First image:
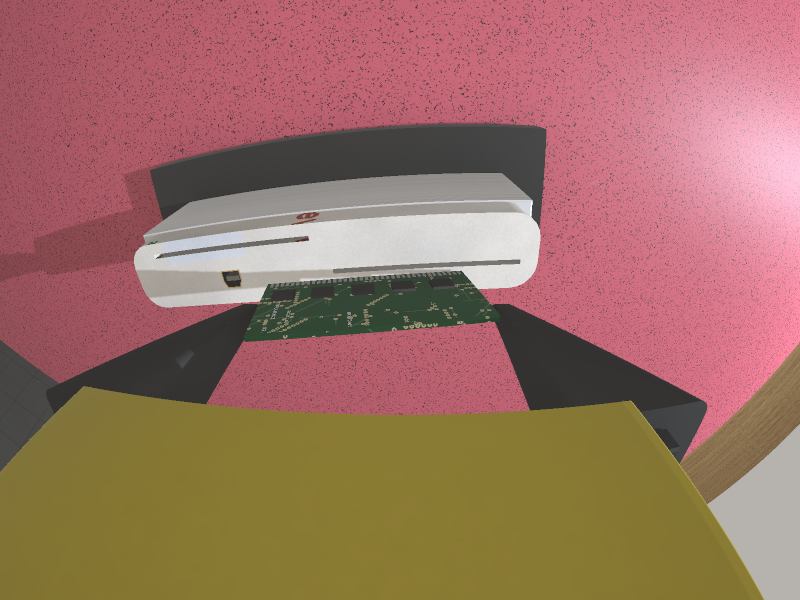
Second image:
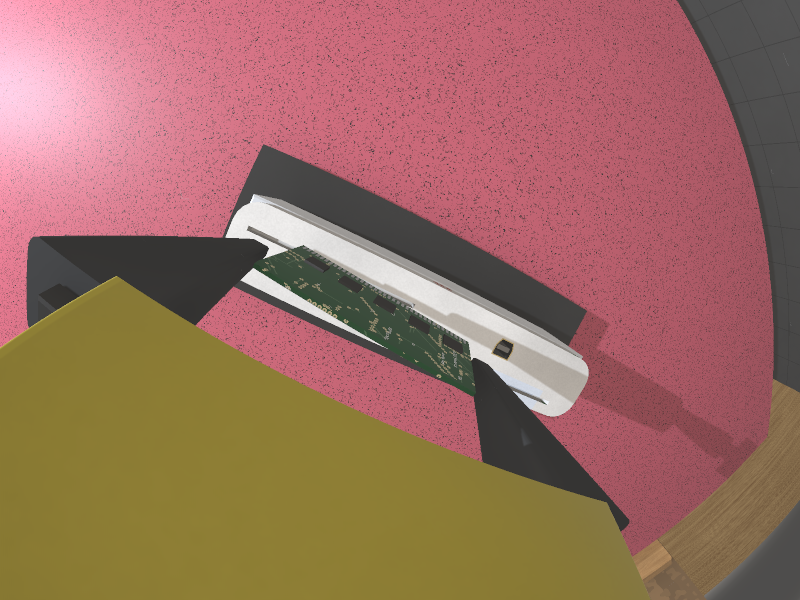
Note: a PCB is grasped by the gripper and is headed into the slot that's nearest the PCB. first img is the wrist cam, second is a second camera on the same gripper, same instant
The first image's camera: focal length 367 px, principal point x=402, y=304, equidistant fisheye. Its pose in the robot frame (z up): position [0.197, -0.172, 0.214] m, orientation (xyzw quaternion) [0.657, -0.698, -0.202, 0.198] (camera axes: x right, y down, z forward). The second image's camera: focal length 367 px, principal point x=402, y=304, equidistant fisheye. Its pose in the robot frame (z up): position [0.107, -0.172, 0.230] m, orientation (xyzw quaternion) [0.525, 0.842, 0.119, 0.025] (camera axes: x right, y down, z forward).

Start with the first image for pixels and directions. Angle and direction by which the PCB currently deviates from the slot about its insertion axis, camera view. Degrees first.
3° clockwise

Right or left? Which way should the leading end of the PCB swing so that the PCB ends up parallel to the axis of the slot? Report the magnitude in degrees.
right, 8°

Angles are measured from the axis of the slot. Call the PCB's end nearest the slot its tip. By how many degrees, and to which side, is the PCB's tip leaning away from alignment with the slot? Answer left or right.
8 degrees, left

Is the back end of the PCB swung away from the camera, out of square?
No

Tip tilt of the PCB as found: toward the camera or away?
As found, the tip is tilted 8° away from the camera.

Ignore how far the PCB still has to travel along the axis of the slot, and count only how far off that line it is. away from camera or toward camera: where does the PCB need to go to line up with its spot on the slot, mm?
toward camera, 1.9 mm

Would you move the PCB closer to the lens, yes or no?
Yes

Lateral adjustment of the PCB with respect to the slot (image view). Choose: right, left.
Right
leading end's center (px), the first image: x=365, y=278
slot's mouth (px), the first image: x=427, y=265
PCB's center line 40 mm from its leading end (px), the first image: x=374, y=328
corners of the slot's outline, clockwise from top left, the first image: x=335, y=268, x=517, y=259, x=517, y=264, x=336, y=273
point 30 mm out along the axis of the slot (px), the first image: x=434, y=307
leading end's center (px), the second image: x=384, y=295
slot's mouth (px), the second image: x=329, y=266
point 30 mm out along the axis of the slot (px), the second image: x=319, y=278
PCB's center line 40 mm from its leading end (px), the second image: x=362, y=329
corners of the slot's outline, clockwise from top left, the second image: x=251, y=226, x=412, y=303, x=410, y=307, x=249, y=231
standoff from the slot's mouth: 0.0072 m
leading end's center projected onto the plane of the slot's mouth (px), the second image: x=384, y=291
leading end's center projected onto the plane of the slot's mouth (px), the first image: x=367, y=269

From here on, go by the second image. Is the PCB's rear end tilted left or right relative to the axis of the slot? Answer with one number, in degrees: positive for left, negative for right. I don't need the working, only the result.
11

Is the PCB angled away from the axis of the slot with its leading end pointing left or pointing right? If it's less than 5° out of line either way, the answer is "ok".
right
